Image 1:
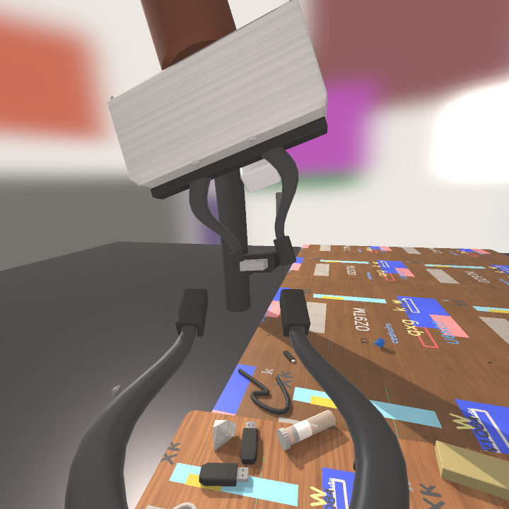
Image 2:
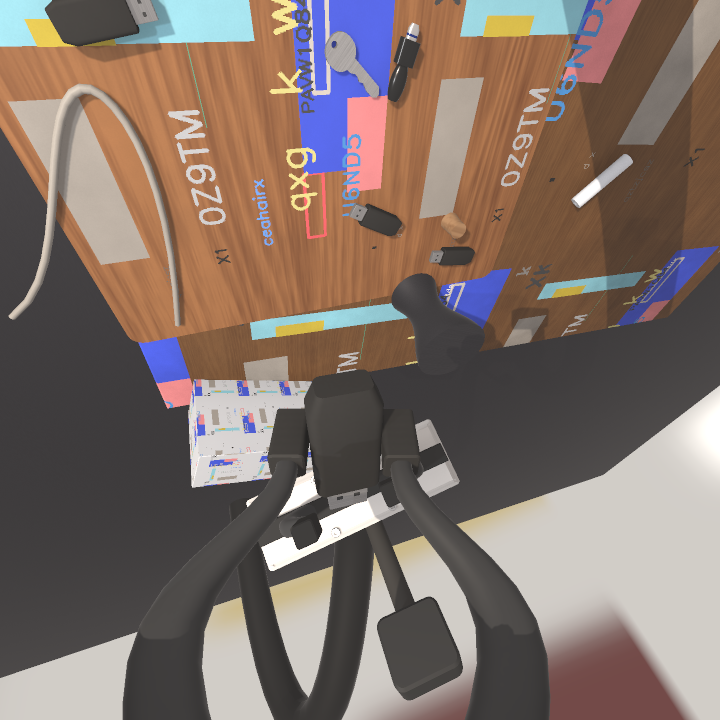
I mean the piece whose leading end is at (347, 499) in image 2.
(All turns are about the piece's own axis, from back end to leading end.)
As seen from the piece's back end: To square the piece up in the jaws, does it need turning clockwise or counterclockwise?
Clockwise

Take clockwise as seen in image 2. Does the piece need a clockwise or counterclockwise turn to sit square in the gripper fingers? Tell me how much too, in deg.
Clockwise, 14 degrees

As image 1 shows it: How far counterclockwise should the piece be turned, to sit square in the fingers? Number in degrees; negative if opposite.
14
